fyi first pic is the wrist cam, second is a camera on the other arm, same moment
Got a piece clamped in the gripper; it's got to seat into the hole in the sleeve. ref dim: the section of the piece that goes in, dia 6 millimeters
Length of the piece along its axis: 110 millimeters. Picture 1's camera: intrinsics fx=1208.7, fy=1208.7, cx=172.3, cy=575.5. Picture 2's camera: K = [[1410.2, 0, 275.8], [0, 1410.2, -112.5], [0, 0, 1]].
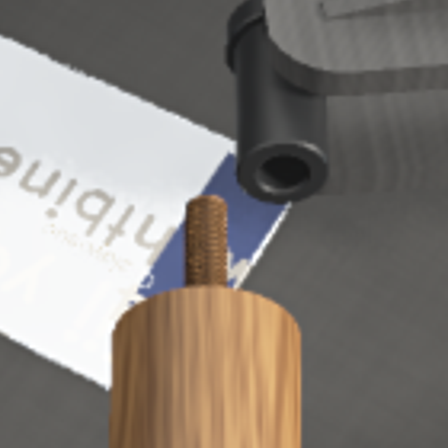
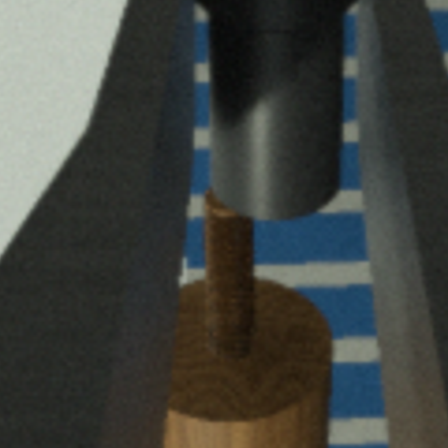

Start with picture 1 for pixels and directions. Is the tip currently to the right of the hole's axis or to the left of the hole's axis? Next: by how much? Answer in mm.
Left, 10.8 mm

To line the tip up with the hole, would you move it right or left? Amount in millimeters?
Right, 10.8 mm

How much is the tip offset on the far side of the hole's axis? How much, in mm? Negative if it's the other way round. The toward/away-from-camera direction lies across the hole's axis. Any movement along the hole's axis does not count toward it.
-5.9

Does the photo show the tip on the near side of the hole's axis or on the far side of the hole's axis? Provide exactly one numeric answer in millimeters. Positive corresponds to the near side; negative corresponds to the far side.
+5.9
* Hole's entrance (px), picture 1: (282, 175)
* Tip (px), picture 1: (206, 207)
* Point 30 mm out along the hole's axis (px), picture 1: (287, 353)
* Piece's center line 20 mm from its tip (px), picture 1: (205, 331)
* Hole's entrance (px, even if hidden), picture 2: (276, 182)
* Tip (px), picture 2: (228, 196)
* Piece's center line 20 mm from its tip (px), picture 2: (230, 332)
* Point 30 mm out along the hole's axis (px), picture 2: (276, 400)
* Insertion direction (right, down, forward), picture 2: [0.00, -0.91, -0.42]
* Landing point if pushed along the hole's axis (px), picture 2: (227, 121)
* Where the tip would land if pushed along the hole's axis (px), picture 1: (206, 148)
